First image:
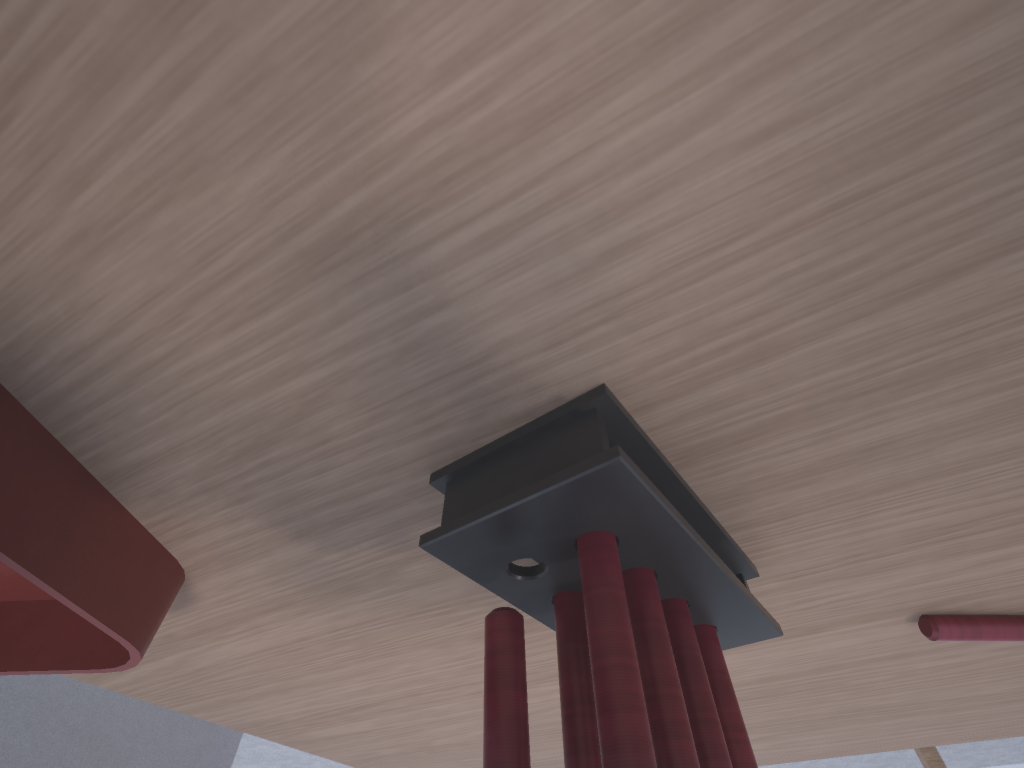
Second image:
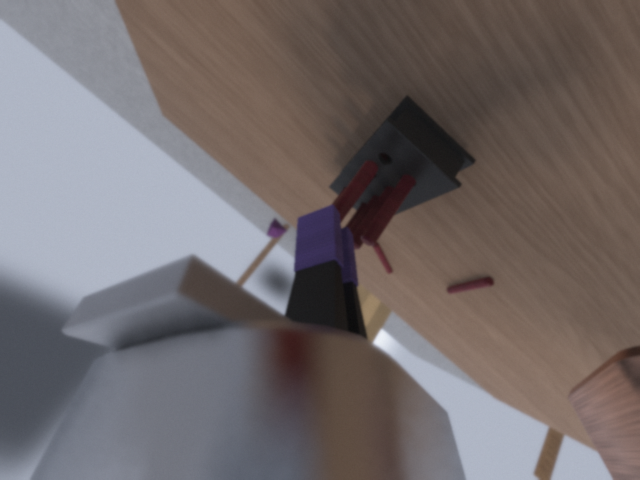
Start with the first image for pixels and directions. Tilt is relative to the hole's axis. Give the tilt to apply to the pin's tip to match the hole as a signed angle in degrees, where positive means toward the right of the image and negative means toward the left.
+2°
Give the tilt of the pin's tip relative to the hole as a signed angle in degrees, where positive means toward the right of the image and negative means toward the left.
-2°
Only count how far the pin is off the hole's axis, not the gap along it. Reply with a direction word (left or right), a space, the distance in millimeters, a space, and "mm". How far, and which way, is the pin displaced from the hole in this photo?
left 4.7 mm
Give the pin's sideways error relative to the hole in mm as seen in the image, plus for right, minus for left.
-4.7 mm
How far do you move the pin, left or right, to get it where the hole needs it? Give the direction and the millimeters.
4.7 mm right
